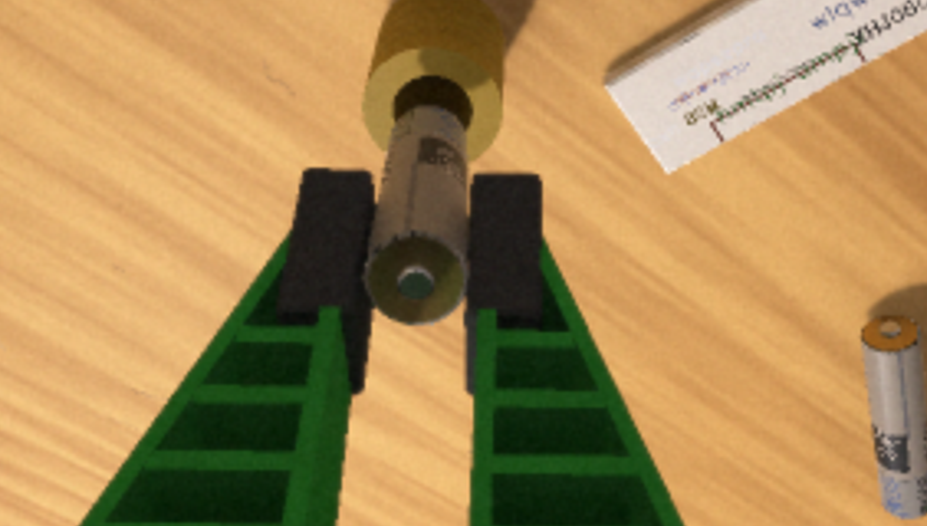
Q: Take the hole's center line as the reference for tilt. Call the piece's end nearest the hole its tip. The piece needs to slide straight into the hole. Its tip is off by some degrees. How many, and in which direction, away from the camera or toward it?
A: 12 degrees, away from the camera.
